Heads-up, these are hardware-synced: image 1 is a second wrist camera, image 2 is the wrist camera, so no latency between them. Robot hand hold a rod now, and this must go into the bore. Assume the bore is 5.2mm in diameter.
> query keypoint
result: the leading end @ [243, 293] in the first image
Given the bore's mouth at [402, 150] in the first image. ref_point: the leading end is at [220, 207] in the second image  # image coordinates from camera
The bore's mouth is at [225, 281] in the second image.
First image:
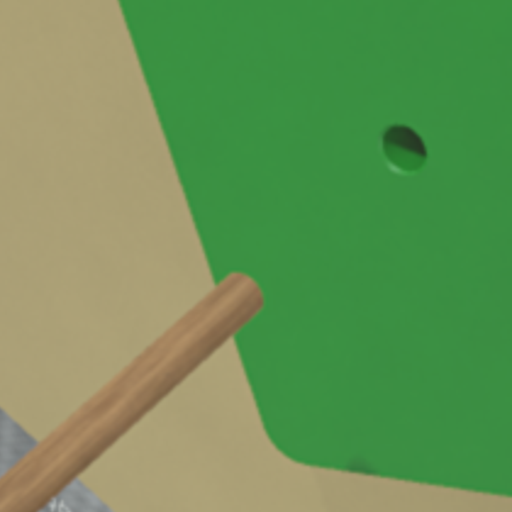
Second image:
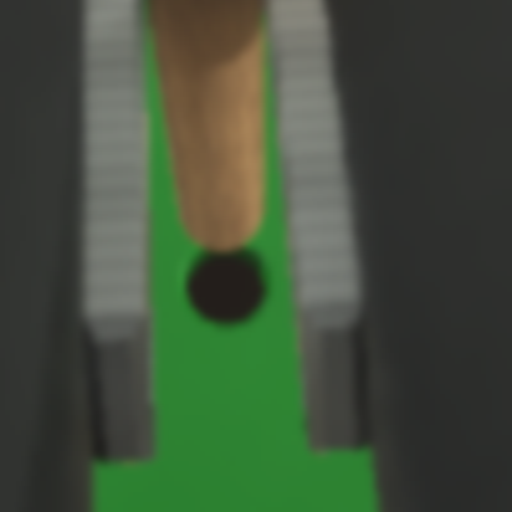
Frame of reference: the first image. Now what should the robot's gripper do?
It's lined up and straight, so slide it straight in.
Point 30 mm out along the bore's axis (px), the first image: [226, 307]
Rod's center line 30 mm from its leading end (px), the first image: [39, 476]
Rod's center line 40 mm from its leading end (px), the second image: [206, 28]
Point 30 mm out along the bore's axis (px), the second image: [220, 196]
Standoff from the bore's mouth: 27 mm
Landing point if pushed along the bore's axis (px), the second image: [224, 284]
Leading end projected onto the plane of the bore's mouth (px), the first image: [403, 150]

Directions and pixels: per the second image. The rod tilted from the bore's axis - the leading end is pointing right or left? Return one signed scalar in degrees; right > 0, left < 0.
+0.3
